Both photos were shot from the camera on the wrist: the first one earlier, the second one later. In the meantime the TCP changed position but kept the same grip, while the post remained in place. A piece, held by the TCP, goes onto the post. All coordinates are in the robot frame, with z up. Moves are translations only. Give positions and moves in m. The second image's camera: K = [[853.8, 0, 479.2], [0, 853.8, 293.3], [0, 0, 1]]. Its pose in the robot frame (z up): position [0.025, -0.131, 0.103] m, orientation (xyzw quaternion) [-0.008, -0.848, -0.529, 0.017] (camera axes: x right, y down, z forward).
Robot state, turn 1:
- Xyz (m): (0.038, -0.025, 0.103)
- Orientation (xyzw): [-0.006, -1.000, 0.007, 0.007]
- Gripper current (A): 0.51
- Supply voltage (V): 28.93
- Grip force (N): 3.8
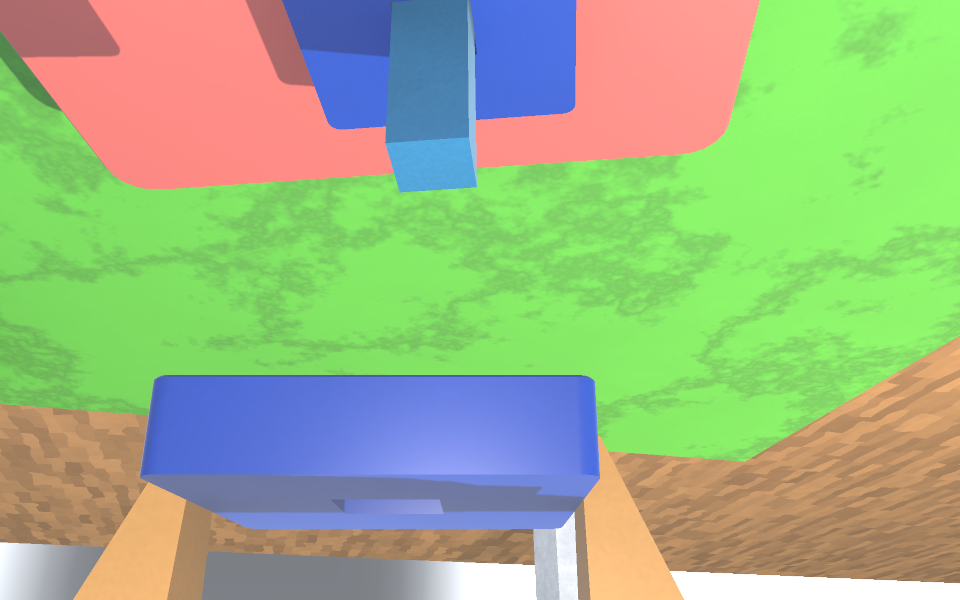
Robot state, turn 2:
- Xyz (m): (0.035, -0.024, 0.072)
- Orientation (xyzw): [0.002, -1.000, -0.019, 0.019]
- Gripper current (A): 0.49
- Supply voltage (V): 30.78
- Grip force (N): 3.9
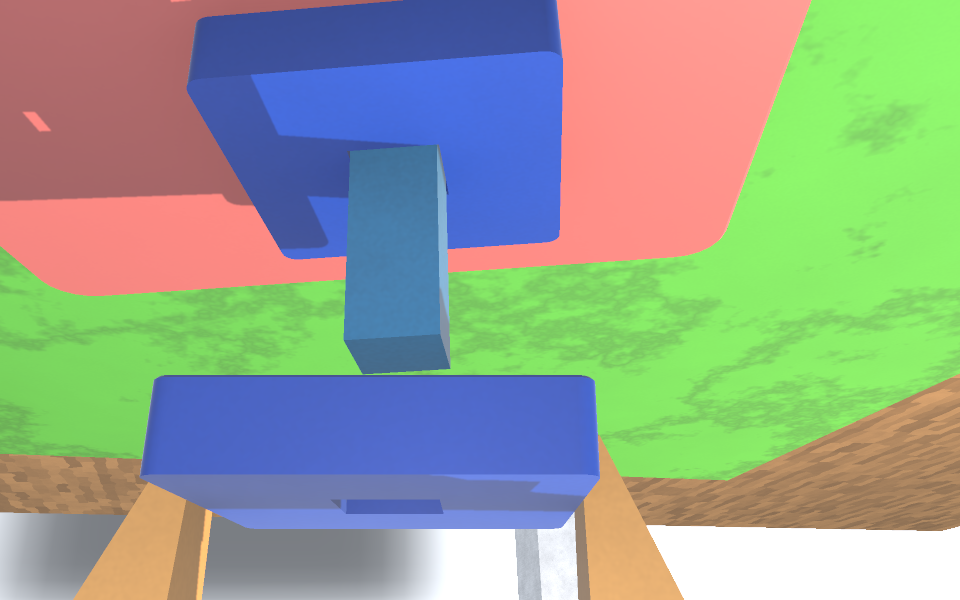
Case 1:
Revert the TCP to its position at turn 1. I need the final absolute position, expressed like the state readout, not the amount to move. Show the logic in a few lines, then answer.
Now at (0.035, -0.024, 0.072)
Move by (0.003, -0.001, 0.031)
x: 0.035 + 0.003 = 0.038
y: -0.024 - 0.001 = -0.025
z: 0.072 + 0.031 = 0.103
Answer: (0.038, -0.025, 0.103)

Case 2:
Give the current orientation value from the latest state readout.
[0.002, -1.000, -0.019, 0.019]
